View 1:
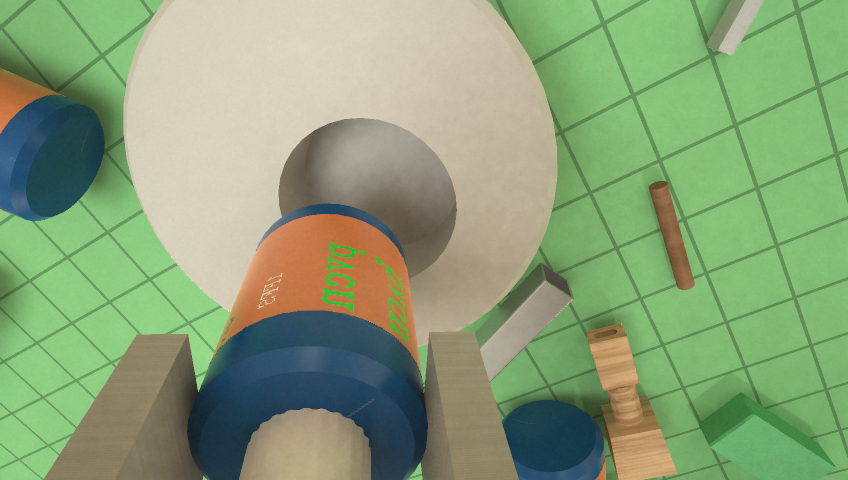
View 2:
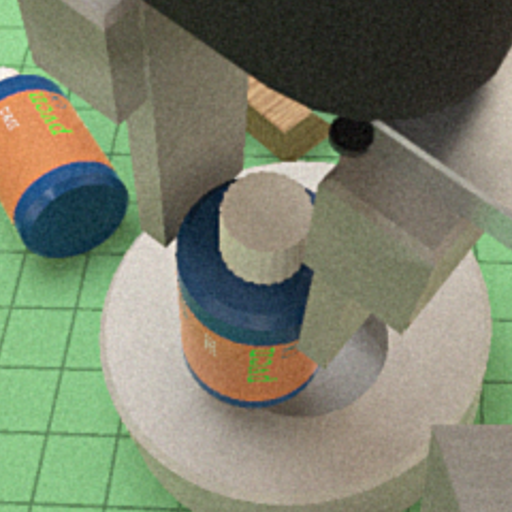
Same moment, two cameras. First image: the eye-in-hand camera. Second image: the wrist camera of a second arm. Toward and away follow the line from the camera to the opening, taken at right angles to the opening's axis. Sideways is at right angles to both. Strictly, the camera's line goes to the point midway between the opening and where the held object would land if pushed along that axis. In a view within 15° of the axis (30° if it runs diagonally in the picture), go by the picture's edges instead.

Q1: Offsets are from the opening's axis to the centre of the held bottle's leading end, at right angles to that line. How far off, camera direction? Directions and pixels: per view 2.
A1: 3.1 mm too close to the camera.
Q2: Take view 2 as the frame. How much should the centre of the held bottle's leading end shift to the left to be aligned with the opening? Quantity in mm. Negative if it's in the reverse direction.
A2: -11.5
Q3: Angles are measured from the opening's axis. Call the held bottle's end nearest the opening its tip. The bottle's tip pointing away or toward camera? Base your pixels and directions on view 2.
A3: away
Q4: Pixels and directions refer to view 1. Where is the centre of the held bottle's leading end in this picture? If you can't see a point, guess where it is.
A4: (332, 268)
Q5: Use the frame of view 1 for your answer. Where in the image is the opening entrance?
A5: (366, 208)
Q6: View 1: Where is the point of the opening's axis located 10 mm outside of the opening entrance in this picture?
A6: (356, 228)
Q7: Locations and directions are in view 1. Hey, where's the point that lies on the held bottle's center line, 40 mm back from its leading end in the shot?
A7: (314, 413)
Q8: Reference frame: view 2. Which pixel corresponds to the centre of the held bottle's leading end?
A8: (253, 343)
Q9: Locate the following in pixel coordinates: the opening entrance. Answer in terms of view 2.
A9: (305, 339)
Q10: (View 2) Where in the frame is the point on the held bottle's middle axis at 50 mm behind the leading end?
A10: (264, 235)
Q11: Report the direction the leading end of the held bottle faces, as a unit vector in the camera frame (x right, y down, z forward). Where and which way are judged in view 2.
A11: [-0.10, 0.45, 0.89]
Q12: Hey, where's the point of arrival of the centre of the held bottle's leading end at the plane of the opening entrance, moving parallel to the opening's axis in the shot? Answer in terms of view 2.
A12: (257, 360)
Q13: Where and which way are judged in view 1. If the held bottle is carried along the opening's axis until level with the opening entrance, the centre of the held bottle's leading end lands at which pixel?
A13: (341, 249)
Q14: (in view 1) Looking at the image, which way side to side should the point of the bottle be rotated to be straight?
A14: Right
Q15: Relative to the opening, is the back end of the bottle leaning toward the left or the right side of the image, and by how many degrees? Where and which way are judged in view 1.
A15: Toward the right side, 10 degrees
